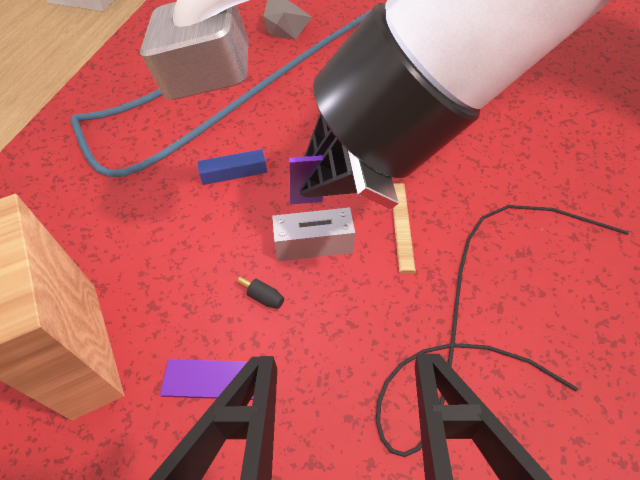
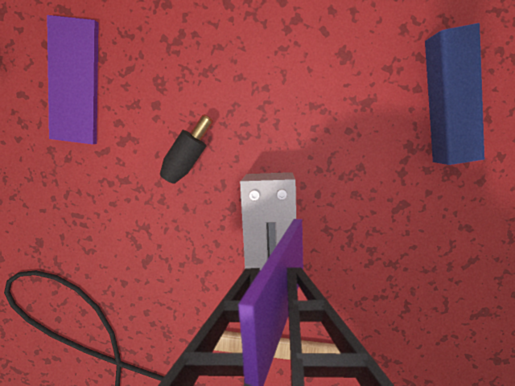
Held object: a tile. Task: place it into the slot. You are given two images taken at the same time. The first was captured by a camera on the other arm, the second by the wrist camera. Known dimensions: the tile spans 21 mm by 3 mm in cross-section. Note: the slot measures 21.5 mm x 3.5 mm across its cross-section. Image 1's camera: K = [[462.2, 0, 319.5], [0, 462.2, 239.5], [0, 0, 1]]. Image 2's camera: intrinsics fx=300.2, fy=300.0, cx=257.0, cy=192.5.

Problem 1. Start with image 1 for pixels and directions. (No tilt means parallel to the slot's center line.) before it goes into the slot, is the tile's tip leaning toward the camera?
no
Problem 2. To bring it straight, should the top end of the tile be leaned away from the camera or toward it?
Lean it 14.3 degrees away from the camera.
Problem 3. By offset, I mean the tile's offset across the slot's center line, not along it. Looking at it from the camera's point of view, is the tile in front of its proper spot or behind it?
behind
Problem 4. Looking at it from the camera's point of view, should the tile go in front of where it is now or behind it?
front
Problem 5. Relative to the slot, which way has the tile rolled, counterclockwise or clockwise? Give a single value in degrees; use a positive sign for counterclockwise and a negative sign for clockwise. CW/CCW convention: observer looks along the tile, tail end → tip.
0.1
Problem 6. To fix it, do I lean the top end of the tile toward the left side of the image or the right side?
Left side
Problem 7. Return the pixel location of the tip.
(305, 201)
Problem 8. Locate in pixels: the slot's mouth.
(315, 223)
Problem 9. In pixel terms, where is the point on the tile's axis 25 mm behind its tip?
(307, 183)
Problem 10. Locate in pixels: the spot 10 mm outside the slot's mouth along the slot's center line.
(315, 213)
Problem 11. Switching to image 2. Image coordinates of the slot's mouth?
(271, 249)
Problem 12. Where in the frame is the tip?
(298, 246)
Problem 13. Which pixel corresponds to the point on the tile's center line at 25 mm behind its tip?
(282, 281)
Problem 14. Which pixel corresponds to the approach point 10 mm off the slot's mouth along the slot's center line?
(271, 259)
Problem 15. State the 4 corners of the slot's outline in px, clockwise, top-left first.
(266, 223), (275, 223), (276, 274), (268, 274)
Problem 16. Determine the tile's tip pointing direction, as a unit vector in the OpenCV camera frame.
[0.31, -0.23, 0.92]
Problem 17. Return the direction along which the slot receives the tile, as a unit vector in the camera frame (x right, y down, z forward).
[0.07, -0.18, 0.98]
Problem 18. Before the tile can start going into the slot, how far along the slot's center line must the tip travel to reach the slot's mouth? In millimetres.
10.9 mm
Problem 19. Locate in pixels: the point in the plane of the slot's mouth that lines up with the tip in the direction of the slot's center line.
(296, 236)
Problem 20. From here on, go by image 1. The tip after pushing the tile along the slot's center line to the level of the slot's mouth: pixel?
(306, 211)
